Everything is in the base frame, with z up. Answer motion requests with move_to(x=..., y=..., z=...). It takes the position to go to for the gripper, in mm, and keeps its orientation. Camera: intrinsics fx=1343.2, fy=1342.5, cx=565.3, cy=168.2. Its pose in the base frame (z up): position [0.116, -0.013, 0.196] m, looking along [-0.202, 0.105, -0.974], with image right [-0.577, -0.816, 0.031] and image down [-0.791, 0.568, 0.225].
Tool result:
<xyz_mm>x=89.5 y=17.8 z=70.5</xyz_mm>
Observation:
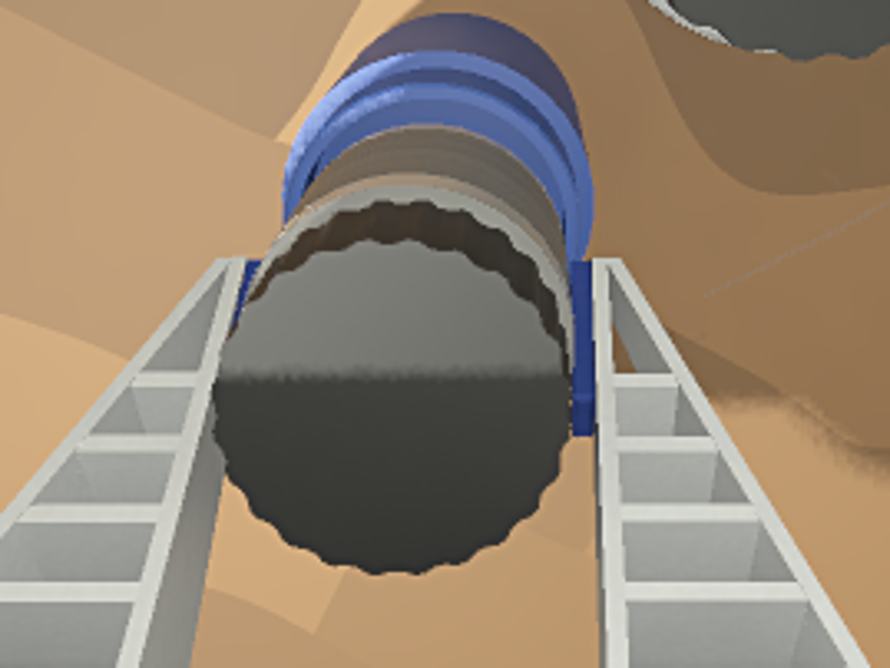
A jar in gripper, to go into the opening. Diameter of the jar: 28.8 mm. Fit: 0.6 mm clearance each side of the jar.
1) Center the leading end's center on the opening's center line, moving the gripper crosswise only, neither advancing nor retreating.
move_to(x=90.0, y=17.6, z=70.5)
